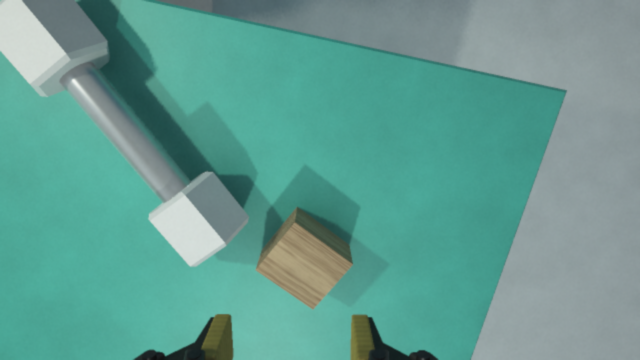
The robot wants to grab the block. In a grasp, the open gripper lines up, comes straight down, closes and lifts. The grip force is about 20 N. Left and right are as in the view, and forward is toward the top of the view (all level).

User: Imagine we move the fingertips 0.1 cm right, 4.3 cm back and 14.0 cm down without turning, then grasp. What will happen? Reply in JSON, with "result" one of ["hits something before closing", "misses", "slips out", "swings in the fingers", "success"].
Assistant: {"result": "hits something before closing"}

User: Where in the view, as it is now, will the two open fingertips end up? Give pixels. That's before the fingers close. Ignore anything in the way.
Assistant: (273, 268) and (336, 268)

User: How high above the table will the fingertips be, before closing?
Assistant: 1.6 cm
